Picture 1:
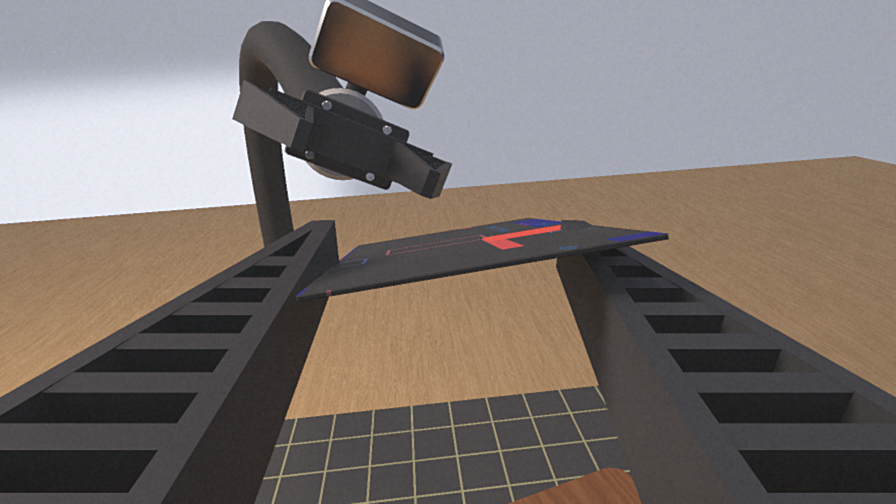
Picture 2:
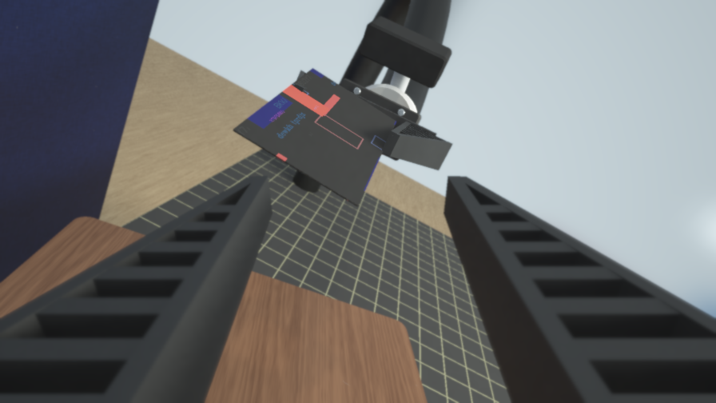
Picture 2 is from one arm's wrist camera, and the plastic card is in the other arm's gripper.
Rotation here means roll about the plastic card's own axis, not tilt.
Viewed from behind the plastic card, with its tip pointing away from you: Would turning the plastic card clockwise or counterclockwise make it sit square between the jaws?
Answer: clockwise
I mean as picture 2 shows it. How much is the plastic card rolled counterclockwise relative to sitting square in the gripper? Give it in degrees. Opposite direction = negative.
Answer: -9
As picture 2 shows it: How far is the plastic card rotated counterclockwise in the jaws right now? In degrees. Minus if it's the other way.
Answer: -9
